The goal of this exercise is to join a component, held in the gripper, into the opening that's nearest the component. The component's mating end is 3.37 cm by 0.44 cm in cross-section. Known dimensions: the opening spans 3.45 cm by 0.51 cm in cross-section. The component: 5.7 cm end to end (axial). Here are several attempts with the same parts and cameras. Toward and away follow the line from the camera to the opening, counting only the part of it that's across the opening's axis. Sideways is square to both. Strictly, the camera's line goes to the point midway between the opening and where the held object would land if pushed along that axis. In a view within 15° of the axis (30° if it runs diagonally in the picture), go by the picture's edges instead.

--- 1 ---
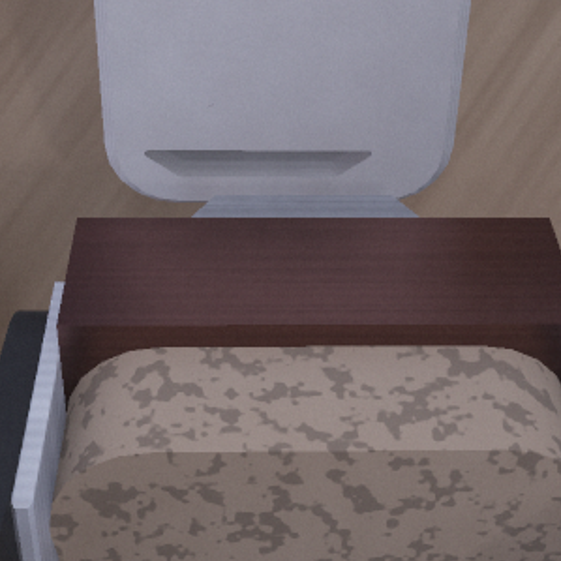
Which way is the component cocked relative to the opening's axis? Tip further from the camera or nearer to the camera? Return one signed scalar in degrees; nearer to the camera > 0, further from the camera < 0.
0
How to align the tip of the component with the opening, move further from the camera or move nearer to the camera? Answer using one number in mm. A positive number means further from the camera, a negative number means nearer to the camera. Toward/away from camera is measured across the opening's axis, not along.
0
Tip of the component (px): [303, 204]
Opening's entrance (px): [258, 164]

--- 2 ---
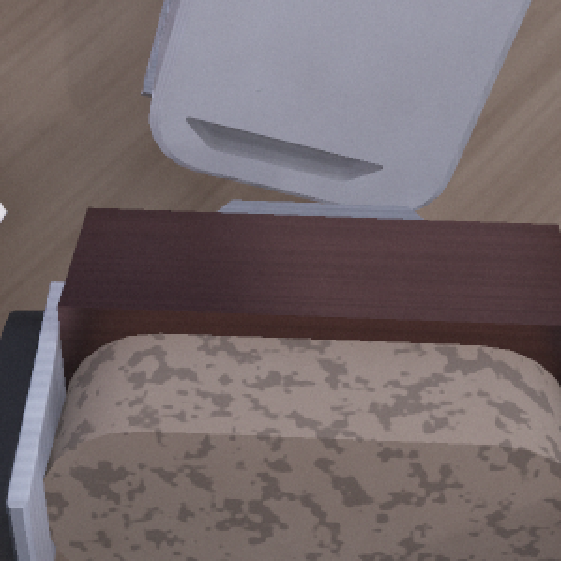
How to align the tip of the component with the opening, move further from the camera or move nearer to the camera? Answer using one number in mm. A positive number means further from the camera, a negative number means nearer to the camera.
+6
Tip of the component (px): [319, 212]
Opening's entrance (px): [282, 153]

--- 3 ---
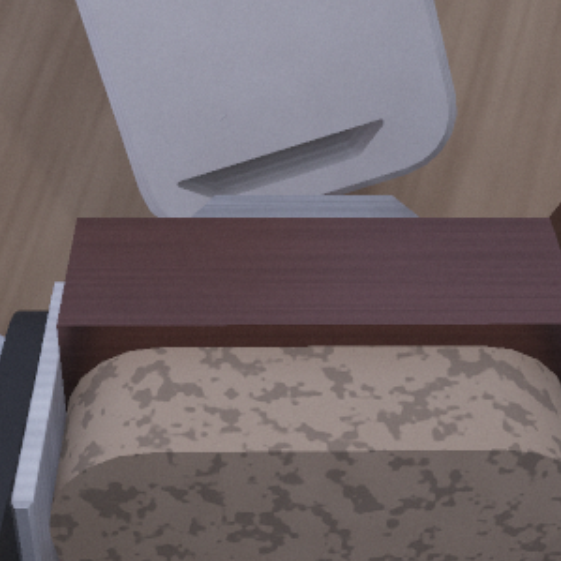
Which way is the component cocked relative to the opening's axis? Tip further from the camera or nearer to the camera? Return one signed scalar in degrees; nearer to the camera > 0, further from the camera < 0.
+12
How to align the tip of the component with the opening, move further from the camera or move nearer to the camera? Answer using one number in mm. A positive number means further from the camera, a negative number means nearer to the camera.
0
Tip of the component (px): [303, 204]
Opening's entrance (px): [284, 164]

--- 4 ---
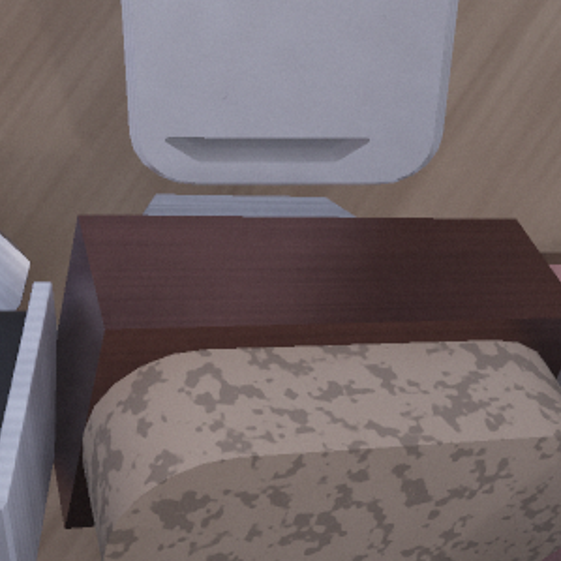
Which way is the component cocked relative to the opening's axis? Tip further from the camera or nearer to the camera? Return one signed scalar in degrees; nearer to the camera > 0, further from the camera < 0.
+1
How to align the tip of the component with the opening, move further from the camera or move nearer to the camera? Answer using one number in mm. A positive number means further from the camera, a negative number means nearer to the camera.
+11
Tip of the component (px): [240, 205]
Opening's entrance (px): [267, 149]

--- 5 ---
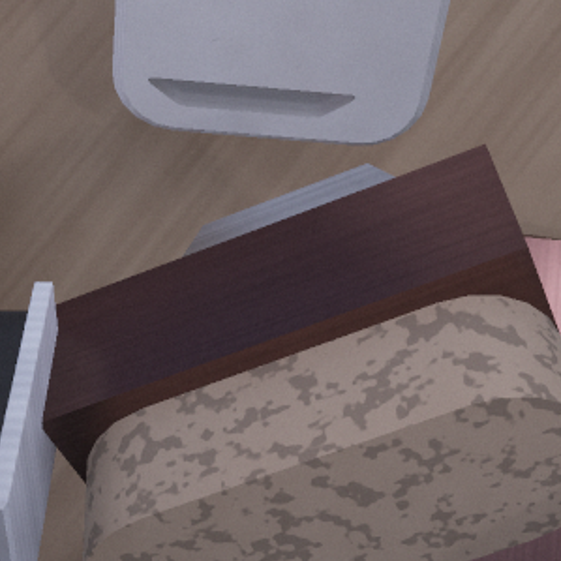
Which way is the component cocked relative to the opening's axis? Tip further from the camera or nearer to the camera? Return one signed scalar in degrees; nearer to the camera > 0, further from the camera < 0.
+1
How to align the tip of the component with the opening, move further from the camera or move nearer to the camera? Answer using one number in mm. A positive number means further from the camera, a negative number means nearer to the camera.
+1
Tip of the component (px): [288, 202]
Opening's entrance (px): [251, 99]

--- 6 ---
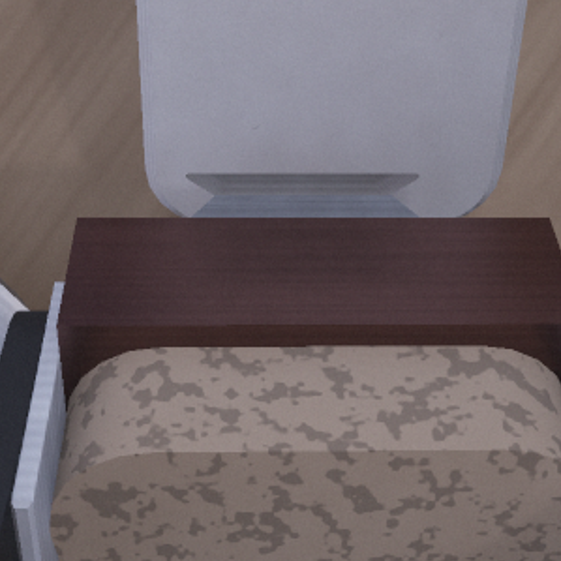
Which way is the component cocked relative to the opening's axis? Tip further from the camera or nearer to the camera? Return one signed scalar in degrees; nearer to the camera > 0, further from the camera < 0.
0
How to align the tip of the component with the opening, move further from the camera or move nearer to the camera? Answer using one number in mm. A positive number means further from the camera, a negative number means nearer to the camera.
0
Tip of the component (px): [303, 204]
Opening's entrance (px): [302, 187]

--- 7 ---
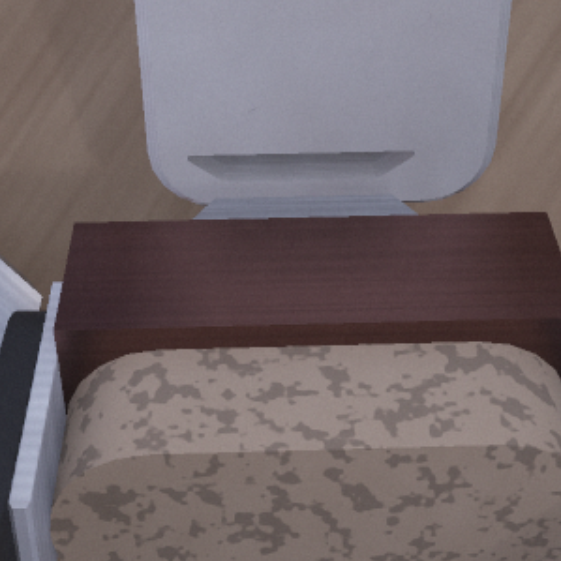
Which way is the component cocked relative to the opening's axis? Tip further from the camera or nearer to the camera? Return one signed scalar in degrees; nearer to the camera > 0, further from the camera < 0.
0
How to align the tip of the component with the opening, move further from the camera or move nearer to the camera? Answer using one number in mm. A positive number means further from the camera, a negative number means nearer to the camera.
0
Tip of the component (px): [303, 205]
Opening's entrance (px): [301, 166]

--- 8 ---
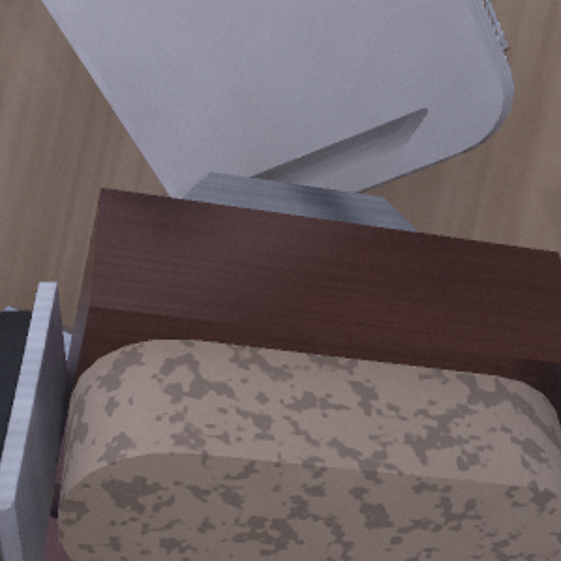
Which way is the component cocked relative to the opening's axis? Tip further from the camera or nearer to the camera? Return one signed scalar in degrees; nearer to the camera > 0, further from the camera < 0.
+4
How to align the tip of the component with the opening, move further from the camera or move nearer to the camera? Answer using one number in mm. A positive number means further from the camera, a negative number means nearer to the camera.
-3
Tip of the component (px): [295, 193]
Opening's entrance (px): [322, 163]
